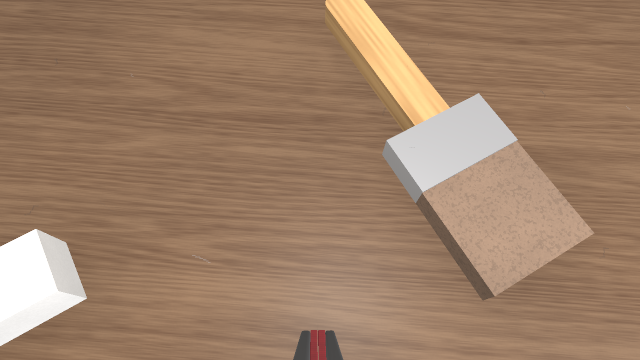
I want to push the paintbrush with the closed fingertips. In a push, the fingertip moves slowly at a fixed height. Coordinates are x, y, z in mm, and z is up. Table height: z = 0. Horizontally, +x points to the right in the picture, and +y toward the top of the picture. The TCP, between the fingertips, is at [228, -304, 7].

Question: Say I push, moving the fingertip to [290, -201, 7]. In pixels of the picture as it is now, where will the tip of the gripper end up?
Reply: [457, 97]

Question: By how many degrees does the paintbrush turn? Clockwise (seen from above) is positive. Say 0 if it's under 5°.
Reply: 0
